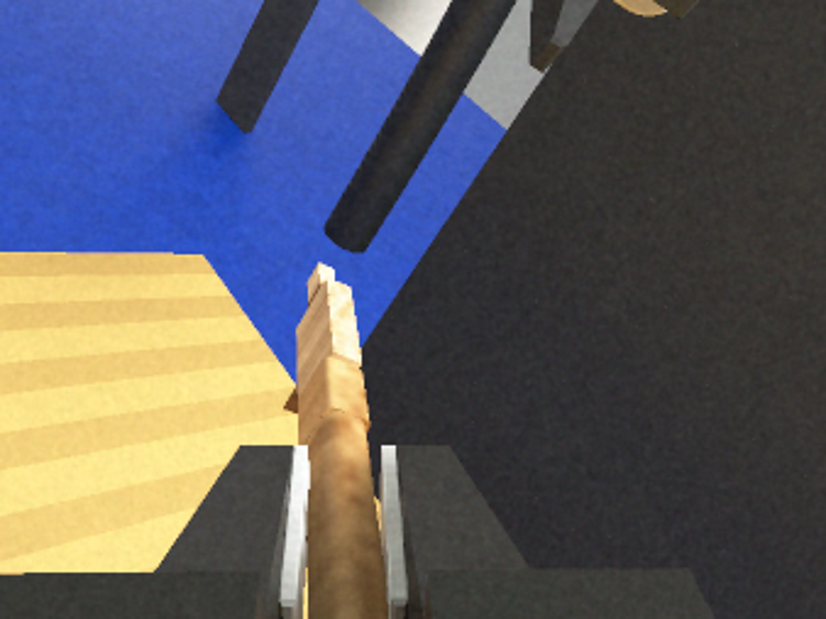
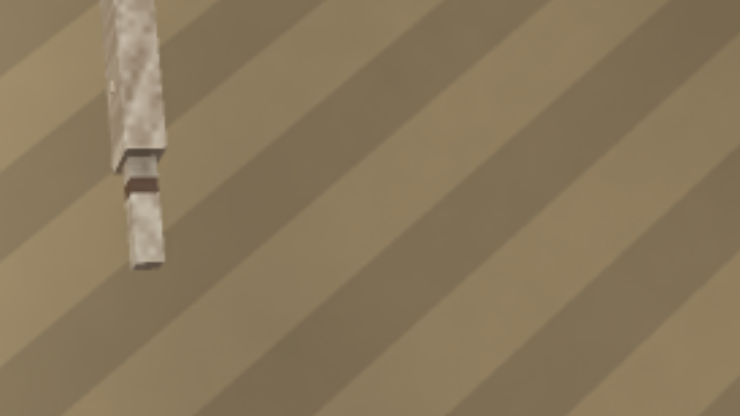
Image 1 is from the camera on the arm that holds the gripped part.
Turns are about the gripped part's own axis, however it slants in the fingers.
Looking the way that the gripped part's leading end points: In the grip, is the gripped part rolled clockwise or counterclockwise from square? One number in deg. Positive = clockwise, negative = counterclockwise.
+27.8
